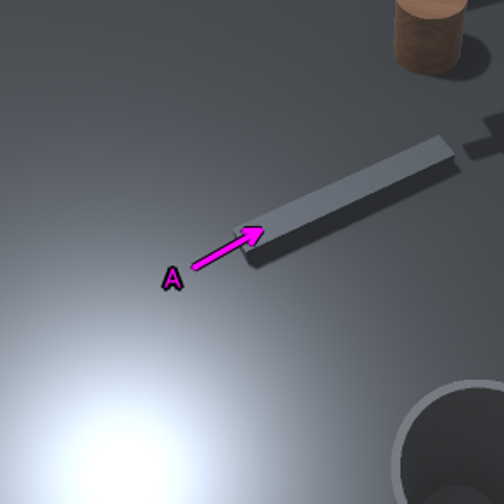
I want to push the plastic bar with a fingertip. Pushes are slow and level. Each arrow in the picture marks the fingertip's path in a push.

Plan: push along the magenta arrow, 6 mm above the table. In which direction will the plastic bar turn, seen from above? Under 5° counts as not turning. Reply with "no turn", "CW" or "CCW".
no turn
